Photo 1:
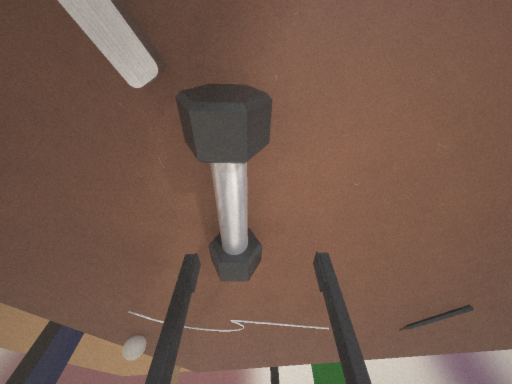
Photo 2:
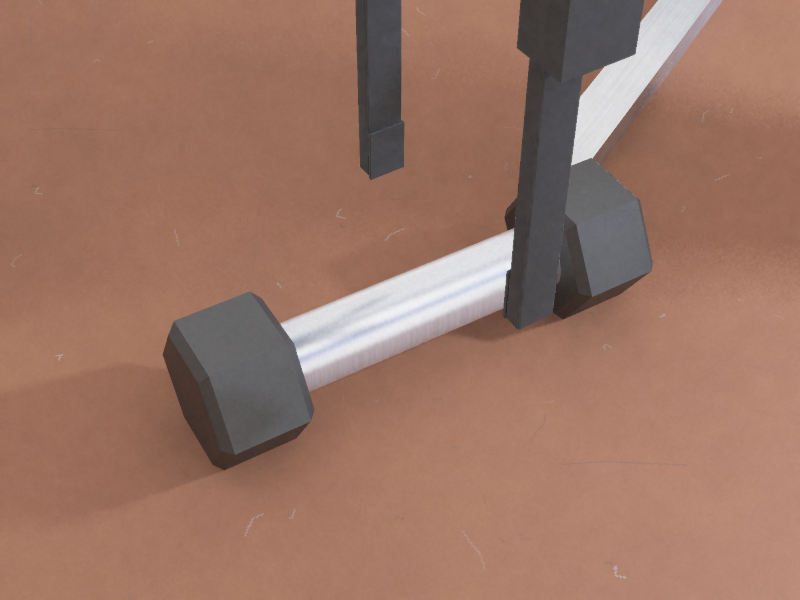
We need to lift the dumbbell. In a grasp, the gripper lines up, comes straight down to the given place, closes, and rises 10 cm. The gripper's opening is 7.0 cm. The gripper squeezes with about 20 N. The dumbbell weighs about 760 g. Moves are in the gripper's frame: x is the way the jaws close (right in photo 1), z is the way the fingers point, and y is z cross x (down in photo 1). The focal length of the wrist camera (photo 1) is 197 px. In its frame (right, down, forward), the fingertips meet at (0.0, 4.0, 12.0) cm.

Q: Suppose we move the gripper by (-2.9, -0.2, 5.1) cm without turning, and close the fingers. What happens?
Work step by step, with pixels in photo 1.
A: Open fingertips: (175, 200) and (263, 199)
Their height above the table: 1.7 cm
Way in: clear.
The fingers overlap it by 1.7 cm from their tips.
Width at the pads: 2.3 cm
Once gripped, the pads press on it head-on.
Weight: about 760 g
Center of mass: (232, 205), 0.2 cm horizontally from the middle of where it's gripped
The pads can hold that.
Answer: It's held firmly, and lifts cleanly.

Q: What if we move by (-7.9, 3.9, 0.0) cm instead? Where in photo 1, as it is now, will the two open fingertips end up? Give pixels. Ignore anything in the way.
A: (103, 289) and (198, 288)

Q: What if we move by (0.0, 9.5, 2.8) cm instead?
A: (223, 285) and (291, 284)

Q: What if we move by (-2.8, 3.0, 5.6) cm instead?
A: (188, 222) and (264, 221)
